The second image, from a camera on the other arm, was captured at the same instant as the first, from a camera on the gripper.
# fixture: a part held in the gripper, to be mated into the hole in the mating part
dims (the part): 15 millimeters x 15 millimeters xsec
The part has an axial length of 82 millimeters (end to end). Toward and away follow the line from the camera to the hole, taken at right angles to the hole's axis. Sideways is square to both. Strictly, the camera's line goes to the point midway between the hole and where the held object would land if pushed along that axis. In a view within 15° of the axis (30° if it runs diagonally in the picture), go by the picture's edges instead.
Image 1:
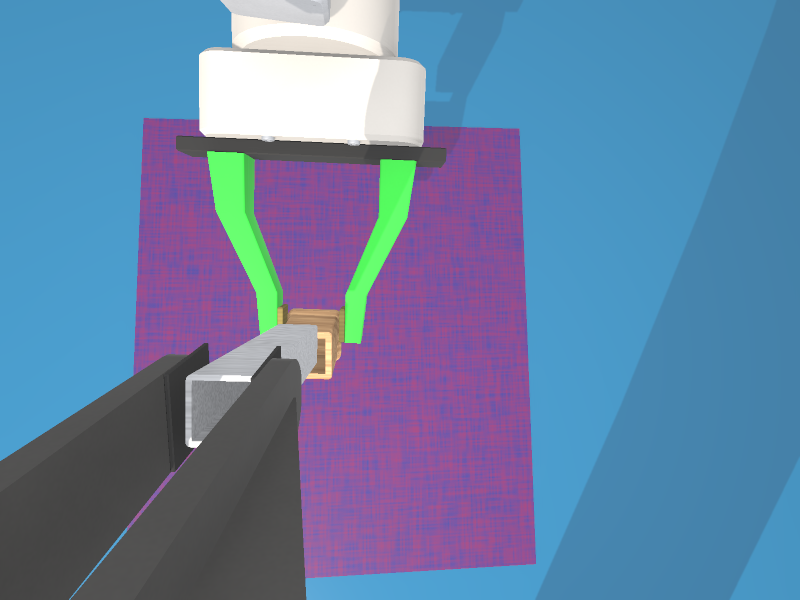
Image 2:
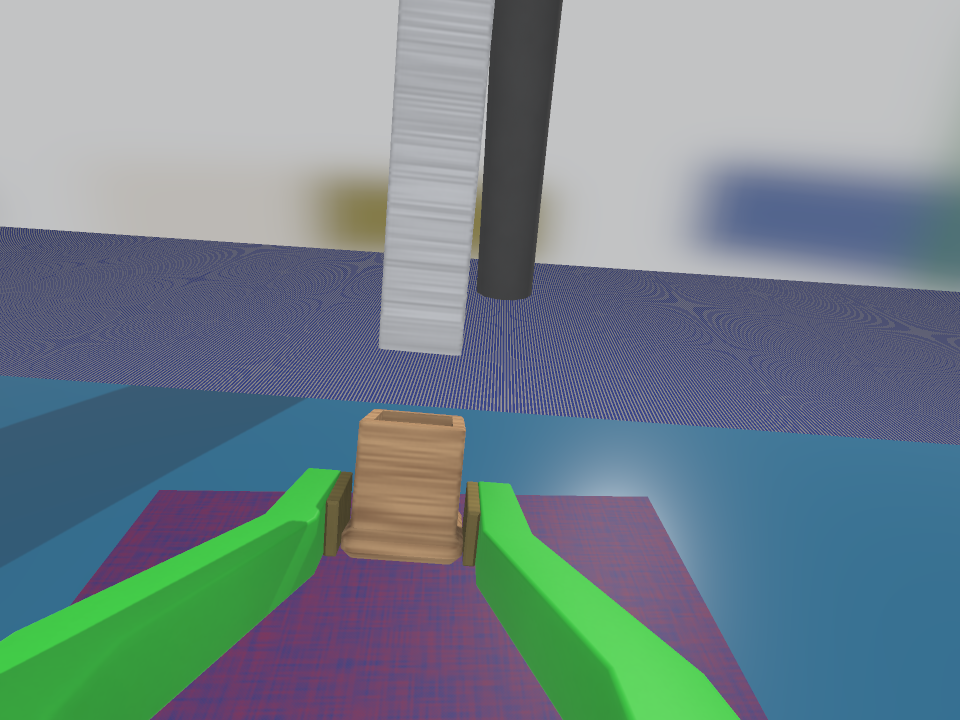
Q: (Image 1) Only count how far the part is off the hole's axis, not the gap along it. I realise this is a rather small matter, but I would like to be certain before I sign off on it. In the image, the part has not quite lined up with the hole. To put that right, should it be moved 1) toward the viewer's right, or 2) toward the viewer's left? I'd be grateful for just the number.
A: 1
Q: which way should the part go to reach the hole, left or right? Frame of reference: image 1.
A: right
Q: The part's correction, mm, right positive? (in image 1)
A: 5 mm
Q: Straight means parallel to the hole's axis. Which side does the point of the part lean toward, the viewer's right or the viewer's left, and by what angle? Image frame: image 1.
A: The viewer's right, 5°
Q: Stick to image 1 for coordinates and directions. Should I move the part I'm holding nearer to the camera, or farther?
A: I should move it farther.
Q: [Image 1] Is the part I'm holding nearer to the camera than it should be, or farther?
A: It's nearer than it should be.
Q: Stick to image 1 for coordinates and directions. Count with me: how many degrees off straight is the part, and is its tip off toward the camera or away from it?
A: 12 degrees, away from the camera.
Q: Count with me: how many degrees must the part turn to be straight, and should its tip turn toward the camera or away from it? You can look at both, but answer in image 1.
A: 12 degrees, toward the camera.
